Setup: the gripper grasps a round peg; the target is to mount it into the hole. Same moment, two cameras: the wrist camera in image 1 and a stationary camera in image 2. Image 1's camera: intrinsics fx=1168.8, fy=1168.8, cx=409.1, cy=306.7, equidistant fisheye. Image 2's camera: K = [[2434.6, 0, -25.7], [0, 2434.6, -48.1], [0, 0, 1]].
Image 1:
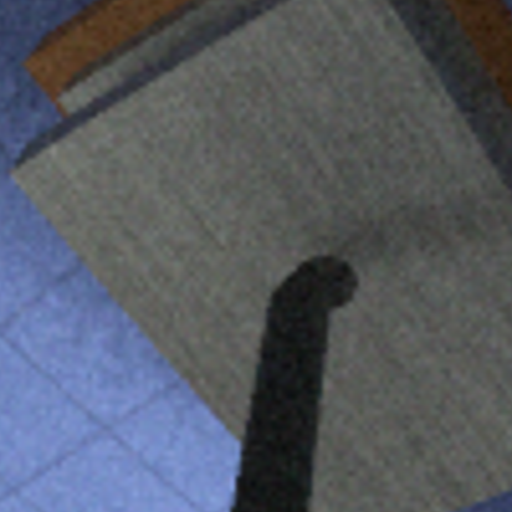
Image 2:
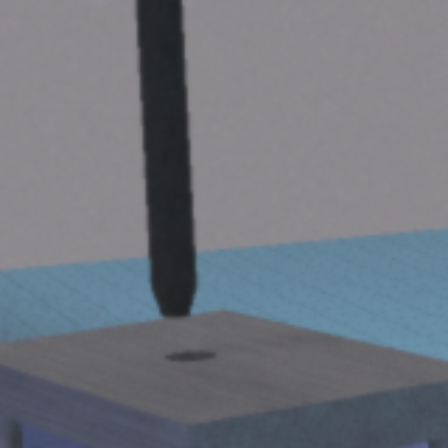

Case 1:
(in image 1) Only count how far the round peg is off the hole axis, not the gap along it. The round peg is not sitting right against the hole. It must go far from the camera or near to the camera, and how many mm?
Far from the camera, by 3 mm.
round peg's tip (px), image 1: (302, 286)
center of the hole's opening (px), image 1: (325, 282)
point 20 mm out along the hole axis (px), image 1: (310, 386)
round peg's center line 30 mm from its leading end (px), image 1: (277, 462)
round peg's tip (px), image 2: (175, 315)
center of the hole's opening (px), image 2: (190, 356)
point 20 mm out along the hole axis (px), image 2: (182, 225)
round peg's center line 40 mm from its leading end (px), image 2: (161, 55)
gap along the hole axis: 6 mm
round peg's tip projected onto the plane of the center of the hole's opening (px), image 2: (178, 352)
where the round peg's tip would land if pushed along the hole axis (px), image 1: (307, 259)
